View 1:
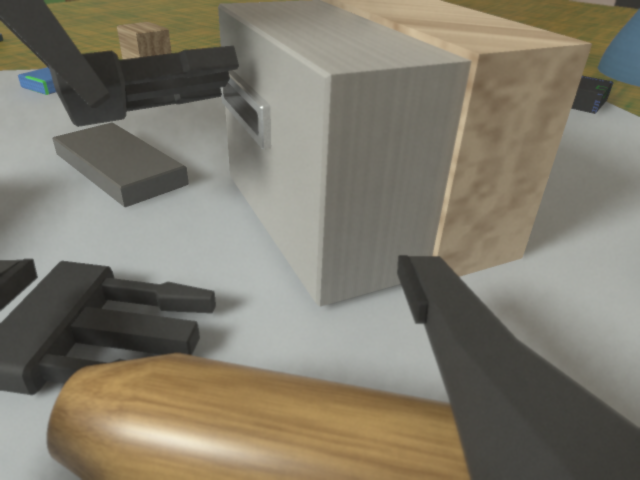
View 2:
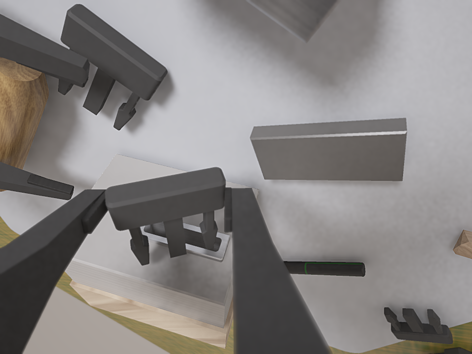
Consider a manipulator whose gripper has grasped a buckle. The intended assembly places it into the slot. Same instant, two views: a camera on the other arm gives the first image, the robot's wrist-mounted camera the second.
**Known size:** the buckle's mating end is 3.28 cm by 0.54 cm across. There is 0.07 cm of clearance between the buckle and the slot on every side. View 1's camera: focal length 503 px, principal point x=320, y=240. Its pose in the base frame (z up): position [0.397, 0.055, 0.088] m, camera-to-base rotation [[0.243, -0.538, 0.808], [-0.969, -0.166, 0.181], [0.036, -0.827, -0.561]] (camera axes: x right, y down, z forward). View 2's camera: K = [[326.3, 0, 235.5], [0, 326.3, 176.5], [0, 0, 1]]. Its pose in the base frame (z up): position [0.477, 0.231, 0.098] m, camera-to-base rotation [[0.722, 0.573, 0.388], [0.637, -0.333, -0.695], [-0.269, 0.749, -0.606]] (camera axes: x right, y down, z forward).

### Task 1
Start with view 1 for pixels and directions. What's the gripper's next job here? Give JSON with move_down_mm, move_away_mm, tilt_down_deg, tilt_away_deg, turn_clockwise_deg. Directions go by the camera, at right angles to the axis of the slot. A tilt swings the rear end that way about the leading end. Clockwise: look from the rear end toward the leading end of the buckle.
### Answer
{"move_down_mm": 8.7, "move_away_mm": 1.3, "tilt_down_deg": -3, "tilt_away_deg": -1, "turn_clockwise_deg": 33}
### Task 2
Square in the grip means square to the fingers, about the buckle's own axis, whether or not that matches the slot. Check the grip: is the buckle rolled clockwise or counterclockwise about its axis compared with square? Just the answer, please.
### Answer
Counterclockwise
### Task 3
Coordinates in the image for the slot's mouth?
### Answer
x=239, y=104
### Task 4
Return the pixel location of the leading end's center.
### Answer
x=226, y=73
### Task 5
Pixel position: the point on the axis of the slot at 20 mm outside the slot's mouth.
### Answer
x=168, y=112
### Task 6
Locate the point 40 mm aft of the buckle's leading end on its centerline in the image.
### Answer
x=72, y=95
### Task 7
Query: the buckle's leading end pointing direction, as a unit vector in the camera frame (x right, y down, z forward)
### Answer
[0.91, -0.25, 0.34]
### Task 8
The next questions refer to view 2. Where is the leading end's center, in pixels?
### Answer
x=177, y=250
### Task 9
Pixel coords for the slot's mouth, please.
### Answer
x=182, y=235
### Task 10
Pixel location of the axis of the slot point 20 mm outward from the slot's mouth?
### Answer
x=177, y=209
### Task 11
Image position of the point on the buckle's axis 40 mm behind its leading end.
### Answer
x=167, y=189
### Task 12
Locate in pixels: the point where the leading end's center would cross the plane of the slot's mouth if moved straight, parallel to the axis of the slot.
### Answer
x=178, y=253
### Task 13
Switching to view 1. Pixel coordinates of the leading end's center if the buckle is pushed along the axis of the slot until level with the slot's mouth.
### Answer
x=235, y=72
